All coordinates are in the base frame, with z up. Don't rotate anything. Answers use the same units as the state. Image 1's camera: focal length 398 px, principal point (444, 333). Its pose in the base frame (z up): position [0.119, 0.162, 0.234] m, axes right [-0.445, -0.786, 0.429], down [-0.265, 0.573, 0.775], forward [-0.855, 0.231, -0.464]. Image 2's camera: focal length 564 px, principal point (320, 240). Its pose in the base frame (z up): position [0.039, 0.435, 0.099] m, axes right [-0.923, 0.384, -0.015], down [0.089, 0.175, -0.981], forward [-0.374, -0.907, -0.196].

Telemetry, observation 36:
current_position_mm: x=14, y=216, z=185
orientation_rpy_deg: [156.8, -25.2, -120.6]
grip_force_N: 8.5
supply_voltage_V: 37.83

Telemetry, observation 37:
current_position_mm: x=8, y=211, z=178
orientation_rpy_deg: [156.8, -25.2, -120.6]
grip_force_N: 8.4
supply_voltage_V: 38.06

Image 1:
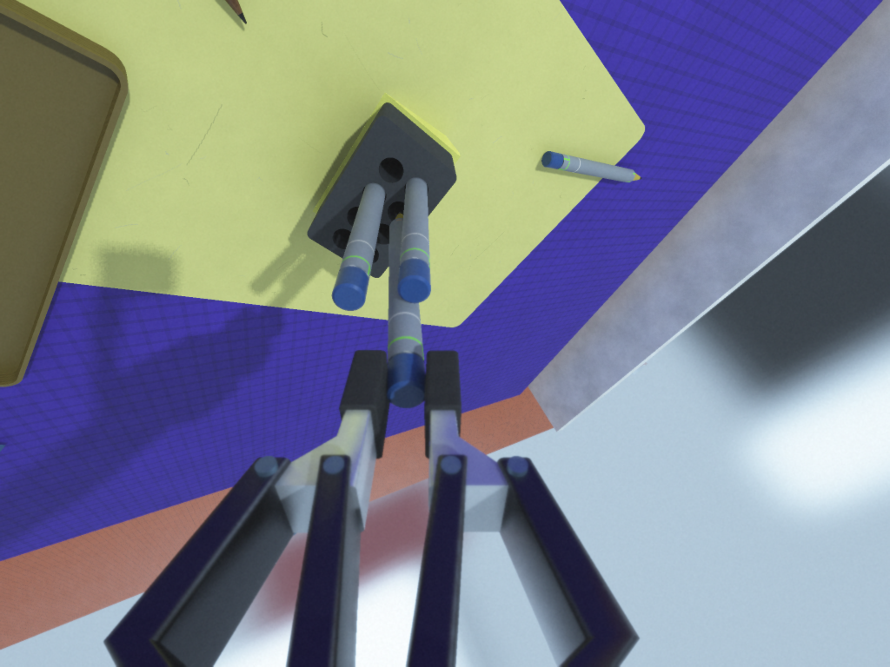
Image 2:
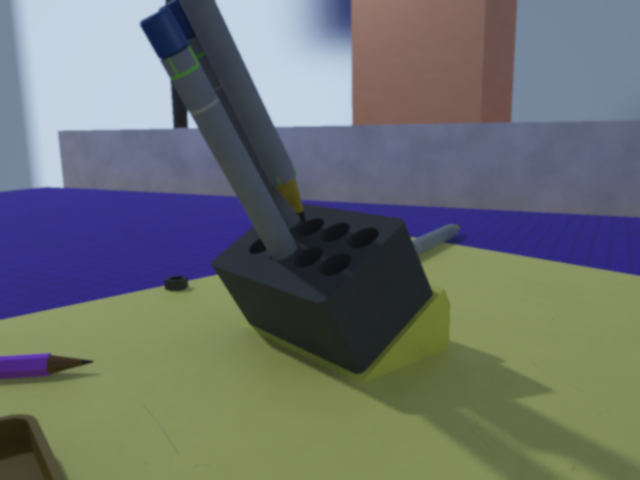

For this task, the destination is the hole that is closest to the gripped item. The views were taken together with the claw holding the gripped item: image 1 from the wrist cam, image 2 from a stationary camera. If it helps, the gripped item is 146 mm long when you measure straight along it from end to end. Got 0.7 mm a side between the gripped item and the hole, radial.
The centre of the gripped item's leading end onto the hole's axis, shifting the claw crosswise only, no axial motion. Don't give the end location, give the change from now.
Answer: x=-1, y=1, z=0
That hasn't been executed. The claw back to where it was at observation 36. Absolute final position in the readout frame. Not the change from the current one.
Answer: x=14, y=216, z=185
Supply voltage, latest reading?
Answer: 38.06 V
